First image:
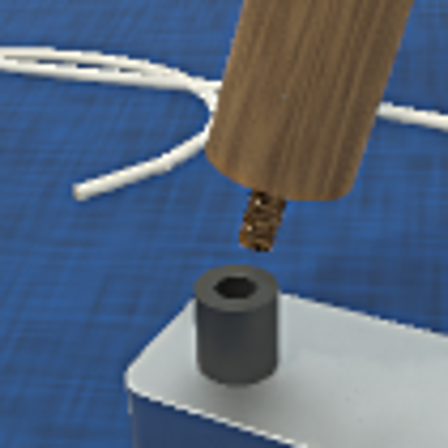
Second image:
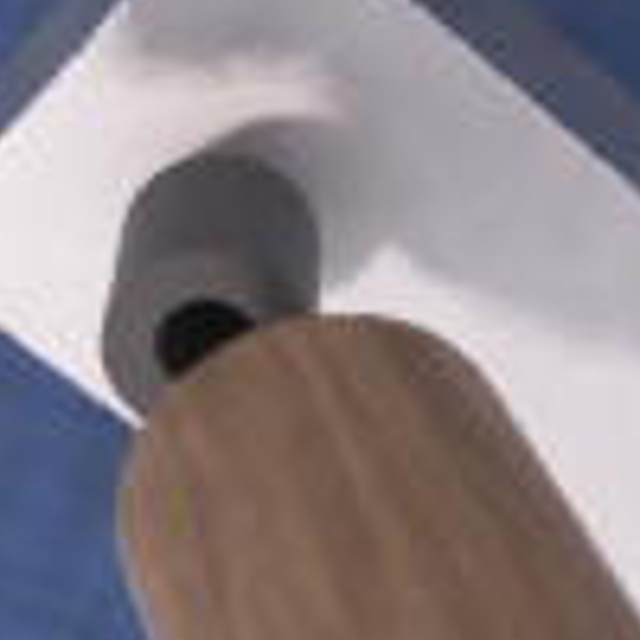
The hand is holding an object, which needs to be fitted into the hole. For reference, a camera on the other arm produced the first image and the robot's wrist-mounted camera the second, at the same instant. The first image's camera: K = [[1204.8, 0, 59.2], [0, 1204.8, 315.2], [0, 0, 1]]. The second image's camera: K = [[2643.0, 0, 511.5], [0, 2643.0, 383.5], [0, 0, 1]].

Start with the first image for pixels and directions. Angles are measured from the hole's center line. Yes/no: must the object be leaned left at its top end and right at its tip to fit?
yes

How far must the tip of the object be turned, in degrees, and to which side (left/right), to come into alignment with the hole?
16 degrees, right

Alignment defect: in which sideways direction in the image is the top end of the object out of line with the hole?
Right

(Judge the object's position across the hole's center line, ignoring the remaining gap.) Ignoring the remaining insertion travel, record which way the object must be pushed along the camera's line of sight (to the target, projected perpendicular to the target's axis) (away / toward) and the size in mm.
Toward, 2.1 mm

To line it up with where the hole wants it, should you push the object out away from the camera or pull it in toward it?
Pull in

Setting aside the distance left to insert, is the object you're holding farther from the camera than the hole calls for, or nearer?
Farther

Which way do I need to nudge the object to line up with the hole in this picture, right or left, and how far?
Left, 3.2 mm

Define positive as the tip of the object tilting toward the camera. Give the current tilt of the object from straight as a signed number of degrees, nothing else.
4

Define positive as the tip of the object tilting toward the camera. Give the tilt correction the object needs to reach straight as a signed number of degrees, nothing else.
-4
